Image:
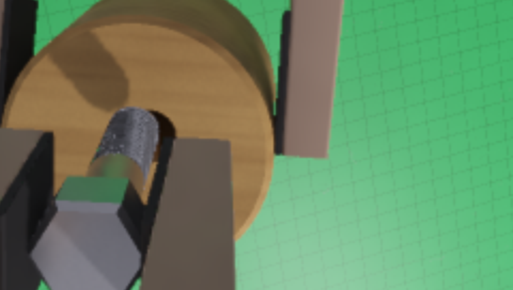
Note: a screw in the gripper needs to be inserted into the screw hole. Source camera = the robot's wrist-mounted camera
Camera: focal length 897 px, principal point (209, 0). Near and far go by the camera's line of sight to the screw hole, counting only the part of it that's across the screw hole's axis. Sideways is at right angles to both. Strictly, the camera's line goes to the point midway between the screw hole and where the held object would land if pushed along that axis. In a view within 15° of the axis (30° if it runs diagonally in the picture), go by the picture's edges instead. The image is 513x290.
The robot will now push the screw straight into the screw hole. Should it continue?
No. Swing the screw's tail end 3 degrees left and 2 degrees closer to the camera, pivoting on its leading end. Move the screw 3.2 mm right and 1.1 mm farther from the camera. Then push it straight in.
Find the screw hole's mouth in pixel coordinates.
(149, 136)
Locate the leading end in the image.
(133, 130)
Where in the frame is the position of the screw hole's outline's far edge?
(138, 159)
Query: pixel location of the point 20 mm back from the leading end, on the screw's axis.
(117, 173)
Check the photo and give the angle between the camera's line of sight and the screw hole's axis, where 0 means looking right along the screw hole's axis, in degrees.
20
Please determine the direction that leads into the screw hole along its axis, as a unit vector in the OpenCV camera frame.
[0.08, -0.17, 0.98]
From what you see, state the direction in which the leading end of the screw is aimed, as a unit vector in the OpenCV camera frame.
[0.05, -0.22, 0.97]
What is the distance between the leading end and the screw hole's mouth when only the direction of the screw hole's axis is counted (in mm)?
3.9
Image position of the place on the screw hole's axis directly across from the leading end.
(146, 142)
